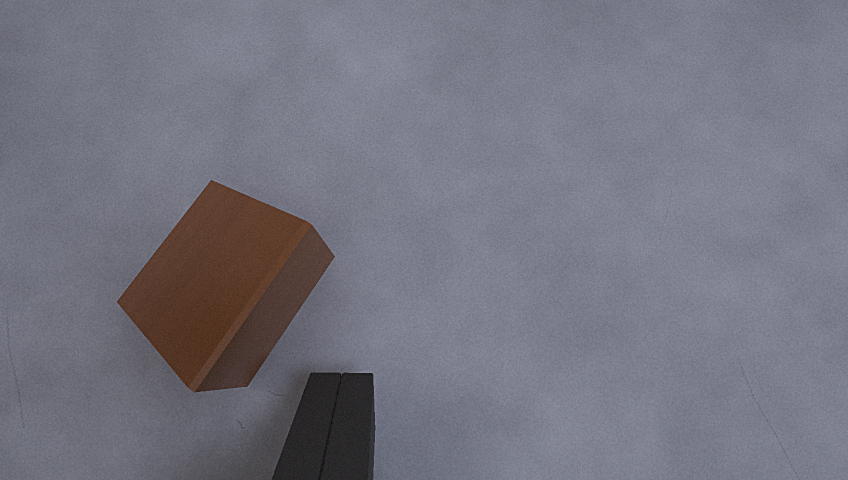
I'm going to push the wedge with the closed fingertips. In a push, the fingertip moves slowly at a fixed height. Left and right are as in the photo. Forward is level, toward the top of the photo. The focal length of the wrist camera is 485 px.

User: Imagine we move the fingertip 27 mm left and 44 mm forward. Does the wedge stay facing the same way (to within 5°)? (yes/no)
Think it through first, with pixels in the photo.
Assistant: The push goes from (343, 401) to (265, 255).
In the photo, it goes mostly up.
The center of mass is at (233, 283).
The push's line passes right of the center of mass.
Pushing up, right of the center of mass, turns it counterclockwise.
Answer: no
